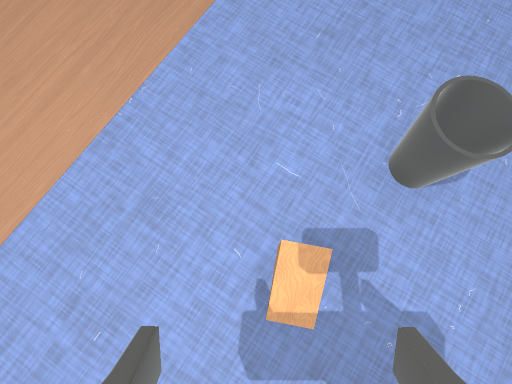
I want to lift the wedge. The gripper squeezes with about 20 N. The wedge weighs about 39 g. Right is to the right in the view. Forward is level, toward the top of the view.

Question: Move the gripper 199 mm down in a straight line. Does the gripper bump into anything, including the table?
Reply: Yes.
